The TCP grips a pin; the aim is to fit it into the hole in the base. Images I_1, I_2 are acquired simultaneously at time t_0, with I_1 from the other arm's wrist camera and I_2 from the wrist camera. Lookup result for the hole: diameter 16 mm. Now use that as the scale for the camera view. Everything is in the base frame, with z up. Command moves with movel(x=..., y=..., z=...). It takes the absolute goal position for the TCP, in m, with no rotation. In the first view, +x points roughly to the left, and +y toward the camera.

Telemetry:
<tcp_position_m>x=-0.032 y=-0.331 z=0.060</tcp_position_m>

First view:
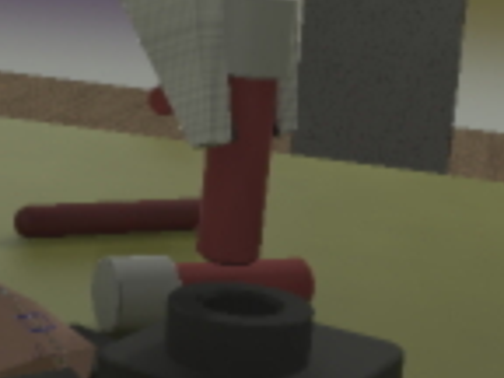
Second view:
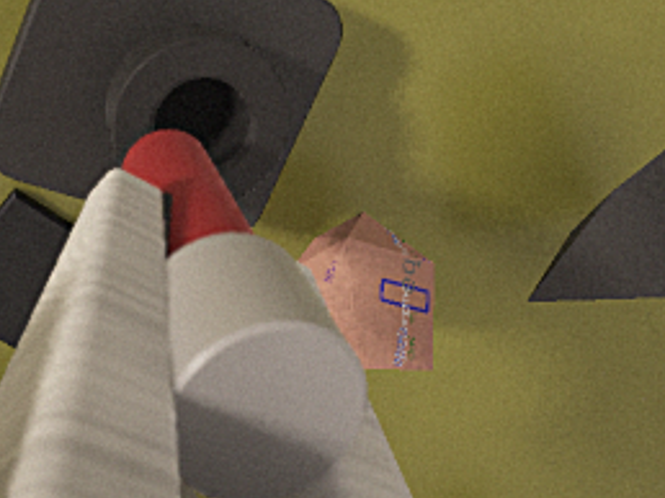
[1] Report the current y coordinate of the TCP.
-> -0.331
